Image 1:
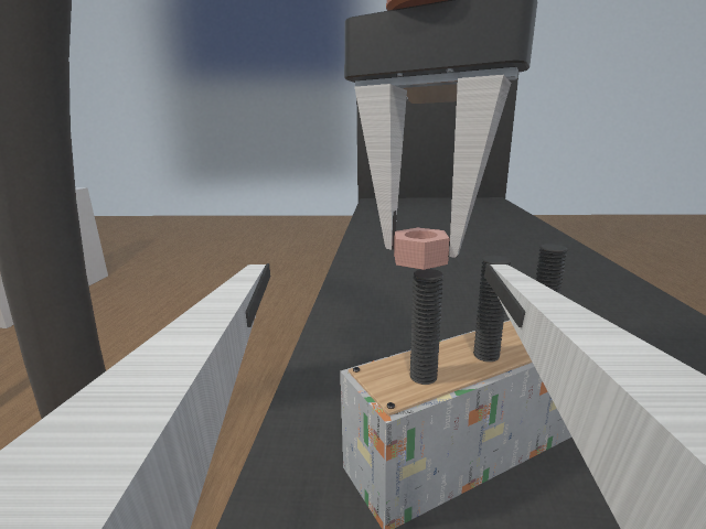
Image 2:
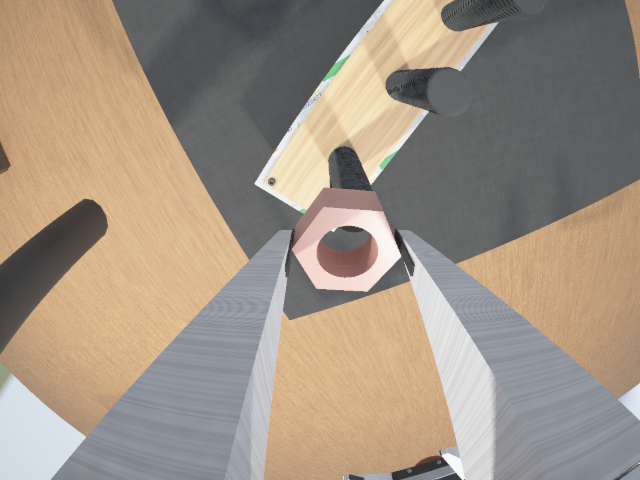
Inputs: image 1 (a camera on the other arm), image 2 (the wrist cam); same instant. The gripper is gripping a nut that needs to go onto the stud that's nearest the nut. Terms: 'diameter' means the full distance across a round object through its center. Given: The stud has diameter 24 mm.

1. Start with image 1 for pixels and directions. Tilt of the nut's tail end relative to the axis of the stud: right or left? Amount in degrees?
1° left
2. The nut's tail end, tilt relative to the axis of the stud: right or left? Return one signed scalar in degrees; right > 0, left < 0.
-1
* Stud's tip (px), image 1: (428, 273)
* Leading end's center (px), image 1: (420, 260)
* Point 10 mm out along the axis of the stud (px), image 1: (428, 261)
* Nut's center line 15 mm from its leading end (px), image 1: (420, 241)
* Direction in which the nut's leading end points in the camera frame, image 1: [0.03, 0.94, 0.34]
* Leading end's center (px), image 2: (344, 228)
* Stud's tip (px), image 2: (355, 212)
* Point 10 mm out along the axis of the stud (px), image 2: (357, 221)
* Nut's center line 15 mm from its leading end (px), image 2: (346, 245)
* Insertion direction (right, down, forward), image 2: [0.00, -0.49, 0.87]
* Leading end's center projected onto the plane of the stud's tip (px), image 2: (343, 218)
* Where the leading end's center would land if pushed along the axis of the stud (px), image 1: (419, 273)
